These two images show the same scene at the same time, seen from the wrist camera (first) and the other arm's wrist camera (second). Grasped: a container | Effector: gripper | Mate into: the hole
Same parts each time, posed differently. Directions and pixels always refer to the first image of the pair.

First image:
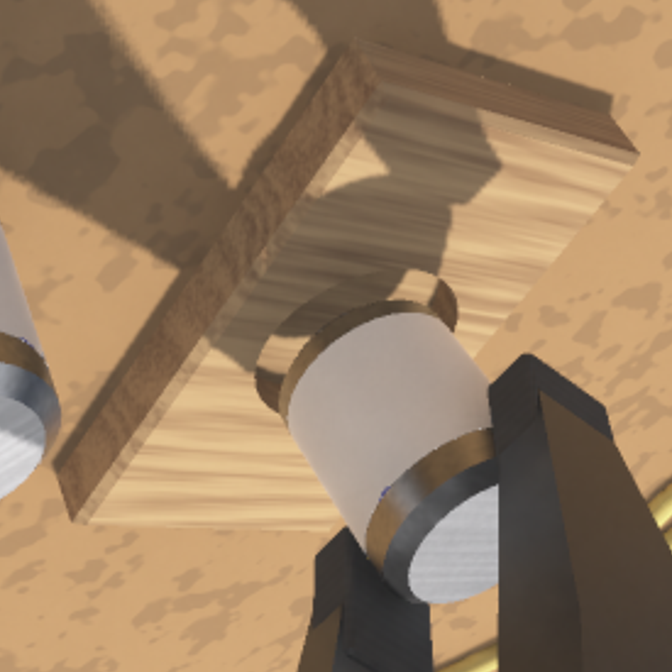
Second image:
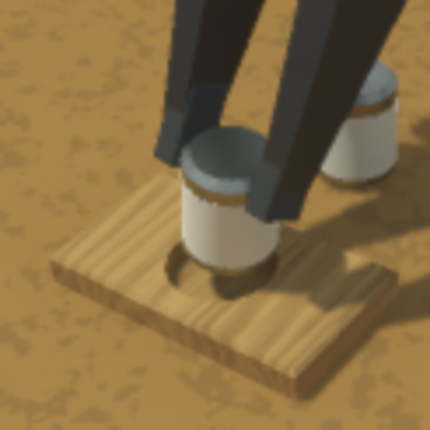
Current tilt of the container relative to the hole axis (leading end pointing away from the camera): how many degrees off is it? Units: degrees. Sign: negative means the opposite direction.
3.9

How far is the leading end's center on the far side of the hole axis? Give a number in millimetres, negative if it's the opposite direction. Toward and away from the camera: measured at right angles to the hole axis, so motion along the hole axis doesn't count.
-2.6

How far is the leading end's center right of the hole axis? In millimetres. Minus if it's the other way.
-1.1

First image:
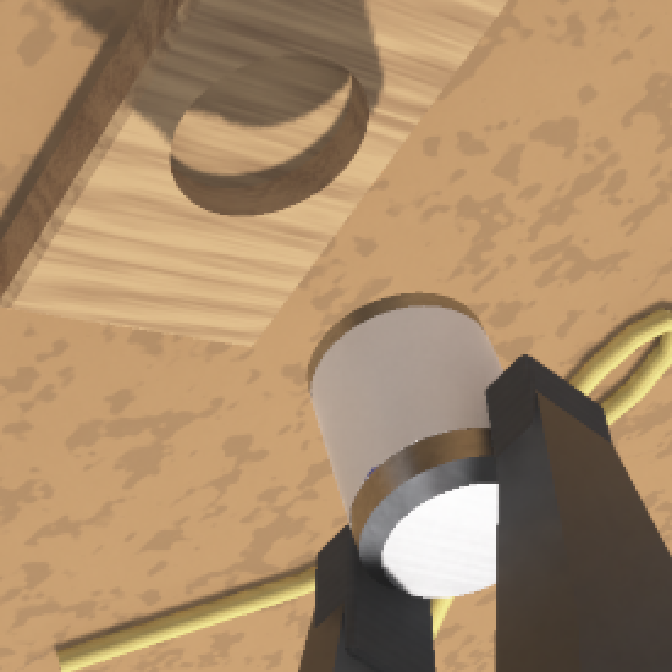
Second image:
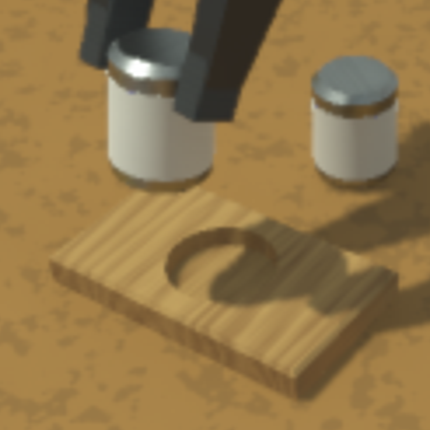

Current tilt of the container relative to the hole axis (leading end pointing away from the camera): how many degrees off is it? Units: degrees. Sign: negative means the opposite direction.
8.5

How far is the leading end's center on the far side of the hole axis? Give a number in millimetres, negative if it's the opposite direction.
11.4

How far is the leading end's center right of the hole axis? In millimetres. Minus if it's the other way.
1.4
